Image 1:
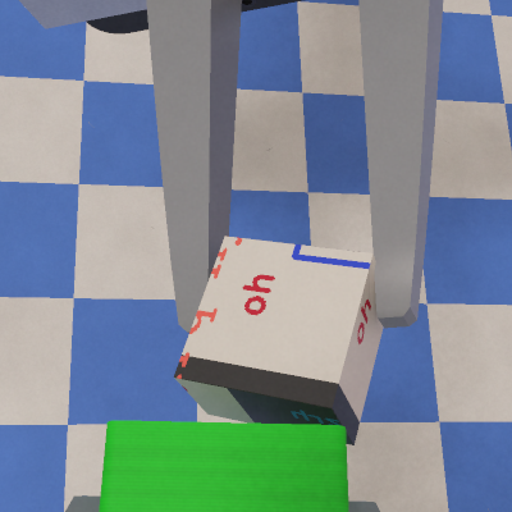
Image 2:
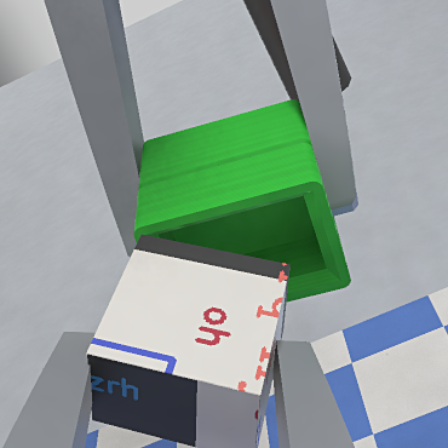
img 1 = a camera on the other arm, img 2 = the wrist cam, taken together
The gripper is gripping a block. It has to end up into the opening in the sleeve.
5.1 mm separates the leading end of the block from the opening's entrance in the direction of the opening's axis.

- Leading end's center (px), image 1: (264, 411)
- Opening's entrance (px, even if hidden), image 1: (226, 442)
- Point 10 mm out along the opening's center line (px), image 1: (228, 382)
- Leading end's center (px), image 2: (213, 282)
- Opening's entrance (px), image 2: (243, 258)
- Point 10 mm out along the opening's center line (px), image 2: (247, 293)
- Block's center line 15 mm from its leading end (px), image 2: (192, 345)
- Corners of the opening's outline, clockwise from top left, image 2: (157, 240), (304, 201), (328, 275), (186, 310)
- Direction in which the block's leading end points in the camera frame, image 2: [0.27, -0.50, 0.82]
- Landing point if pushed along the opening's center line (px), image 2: (212, 264)
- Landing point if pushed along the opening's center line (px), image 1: (264, 442)
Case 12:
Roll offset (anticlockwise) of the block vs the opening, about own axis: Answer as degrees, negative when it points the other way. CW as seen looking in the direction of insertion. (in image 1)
-20
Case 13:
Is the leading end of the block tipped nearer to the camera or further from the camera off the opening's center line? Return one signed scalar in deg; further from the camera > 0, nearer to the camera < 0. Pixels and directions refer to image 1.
-1
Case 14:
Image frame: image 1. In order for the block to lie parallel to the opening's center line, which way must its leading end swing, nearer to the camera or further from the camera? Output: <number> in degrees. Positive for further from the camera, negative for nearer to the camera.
1
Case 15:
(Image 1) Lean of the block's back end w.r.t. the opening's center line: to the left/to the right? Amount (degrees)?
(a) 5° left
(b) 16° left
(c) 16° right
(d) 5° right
c
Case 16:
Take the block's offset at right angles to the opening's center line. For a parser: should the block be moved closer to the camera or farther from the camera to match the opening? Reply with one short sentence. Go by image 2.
It should be moved closer to the camera.
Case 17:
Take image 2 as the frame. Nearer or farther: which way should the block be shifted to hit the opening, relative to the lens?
Nearer
